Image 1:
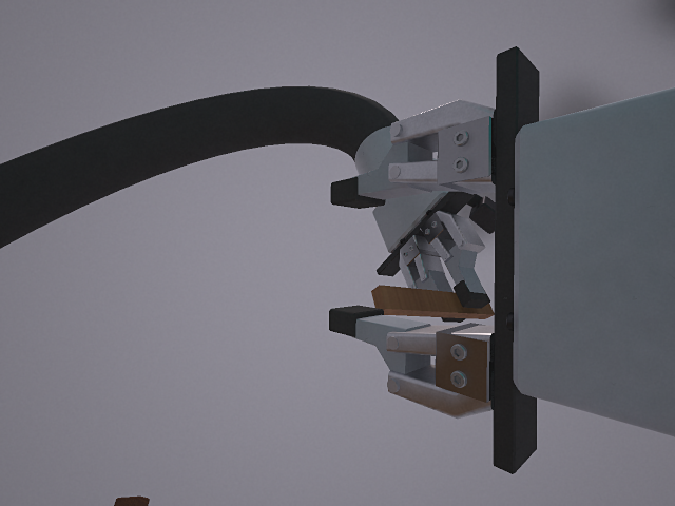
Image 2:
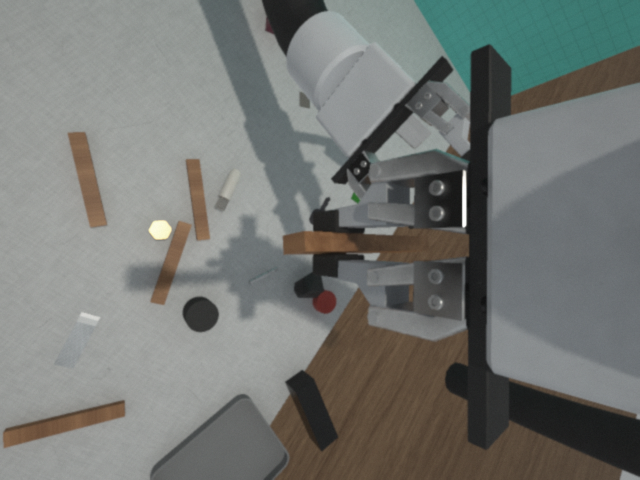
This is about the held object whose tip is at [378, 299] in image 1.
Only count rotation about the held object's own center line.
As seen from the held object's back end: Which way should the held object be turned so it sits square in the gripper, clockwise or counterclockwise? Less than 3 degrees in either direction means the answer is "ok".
Clockwise
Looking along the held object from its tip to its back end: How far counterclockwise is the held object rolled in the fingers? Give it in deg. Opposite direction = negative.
-7
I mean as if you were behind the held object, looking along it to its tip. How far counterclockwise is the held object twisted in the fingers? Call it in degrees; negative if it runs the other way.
7
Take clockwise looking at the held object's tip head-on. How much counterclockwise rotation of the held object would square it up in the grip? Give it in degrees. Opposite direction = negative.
7
